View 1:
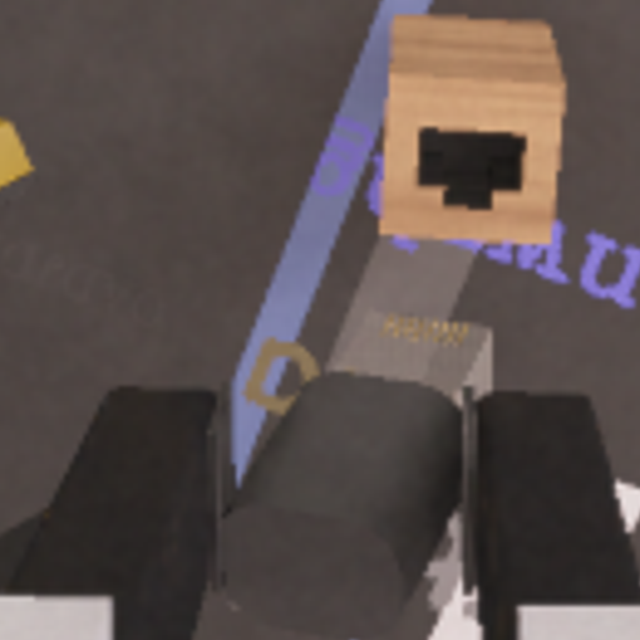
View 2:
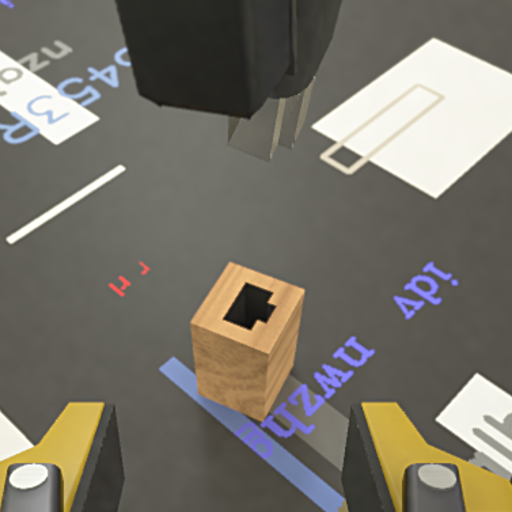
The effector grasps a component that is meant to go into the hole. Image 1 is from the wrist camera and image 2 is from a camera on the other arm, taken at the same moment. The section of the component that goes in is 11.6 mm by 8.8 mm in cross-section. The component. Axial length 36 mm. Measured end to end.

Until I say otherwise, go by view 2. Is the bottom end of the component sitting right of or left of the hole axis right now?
Right
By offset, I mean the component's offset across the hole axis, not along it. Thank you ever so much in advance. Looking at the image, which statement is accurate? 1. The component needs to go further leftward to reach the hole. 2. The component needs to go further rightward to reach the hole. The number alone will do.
1
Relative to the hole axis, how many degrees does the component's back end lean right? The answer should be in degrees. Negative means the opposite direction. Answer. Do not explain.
3
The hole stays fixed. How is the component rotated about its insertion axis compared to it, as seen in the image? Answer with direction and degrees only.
counterclockwise 3 degrees
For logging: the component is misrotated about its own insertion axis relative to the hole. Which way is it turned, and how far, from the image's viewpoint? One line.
counterclockwise 3 degrees
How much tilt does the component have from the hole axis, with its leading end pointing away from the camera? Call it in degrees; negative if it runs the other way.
18
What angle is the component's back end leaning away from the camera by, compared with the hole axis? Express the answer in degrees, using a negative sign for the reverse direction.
-18
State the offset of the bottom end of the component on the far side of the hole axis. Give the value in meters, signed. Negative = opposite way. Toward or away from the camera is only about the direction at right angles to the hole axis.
-0.0056
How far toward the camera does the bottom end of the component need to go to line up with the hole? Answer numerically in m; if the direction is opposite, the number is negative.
-0.0056
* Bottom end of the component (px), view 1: [432, 348]
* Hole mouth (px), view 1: [471, 160]
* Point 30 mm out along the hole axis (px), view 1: [478, 245]
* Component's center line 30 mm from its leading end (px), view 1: [329, 534]
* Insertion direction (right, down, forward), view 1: [0.01, -0.30, 0.95]
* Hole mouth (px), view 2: [248, 305]
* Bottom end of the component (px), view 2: [263, 122]
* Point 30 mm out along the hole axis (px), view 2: [251, 200]
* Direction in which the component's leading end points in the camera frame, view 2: [-0.04, 0.18, 0.98]
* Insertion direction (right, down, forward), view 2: [0.00, 0.49, 0.87]
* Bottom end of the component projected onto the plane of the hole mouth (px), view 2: [254, 325]
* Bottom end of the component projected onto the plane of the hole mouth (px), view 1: [430, 188]
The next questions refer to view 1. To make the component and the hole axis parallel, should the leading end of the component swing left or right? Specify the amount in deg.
Left, 17°
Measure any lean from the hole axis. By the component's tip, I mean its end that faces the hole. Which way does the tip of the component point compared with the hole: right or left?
Right
